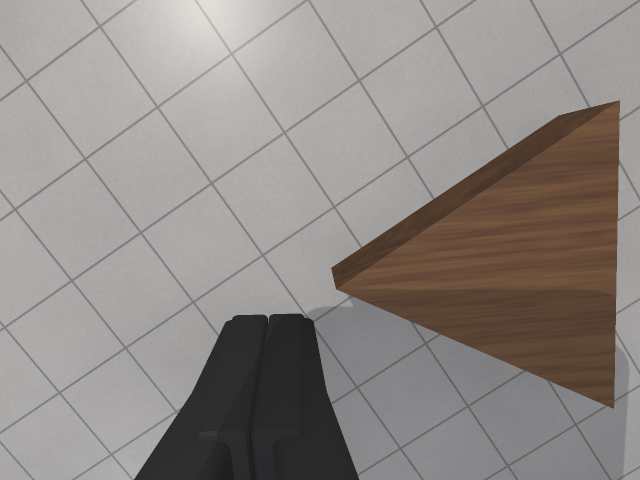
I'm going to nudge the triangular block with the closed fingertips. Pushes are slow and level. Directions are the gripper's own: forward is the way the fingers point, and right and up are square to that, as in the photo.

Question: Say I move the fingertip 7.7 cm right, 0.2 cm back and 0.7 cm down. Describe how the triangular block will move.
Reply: It slides, and turns counterclockwise by about 15° (seen from above).

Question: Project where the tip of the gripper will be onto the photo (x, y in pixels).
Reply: (595, 375)

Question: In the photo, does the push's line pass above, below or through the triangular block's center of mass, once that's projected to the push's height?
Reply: Below it

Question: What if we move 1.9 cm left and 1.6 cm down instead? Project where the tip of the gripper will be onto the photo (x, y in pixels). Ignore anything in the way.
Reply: (198, 411)

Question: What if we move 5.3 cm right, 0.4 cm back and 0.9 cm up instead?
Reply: (512, 326)
